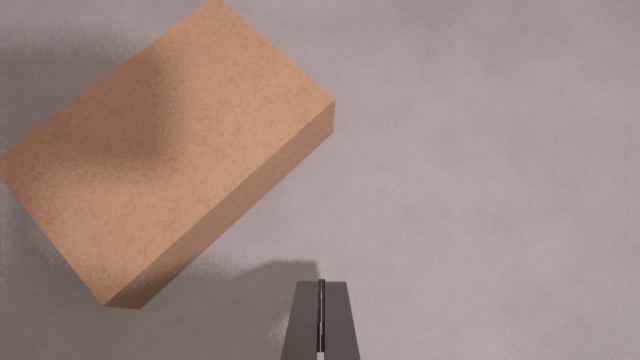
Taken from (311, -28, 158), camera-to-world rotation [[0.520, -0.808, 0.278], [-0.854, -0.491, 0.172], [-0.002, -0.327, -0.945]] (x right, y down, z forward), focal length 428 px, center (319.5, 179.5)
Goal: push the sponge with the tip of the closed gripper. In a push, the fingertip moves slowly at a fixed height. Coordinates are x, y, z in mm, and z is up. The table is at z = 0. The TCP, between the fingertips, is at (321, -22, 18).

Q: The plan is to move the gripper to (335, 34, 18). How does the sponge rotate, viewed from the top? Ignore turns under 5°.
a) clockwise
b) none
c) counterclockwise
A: b
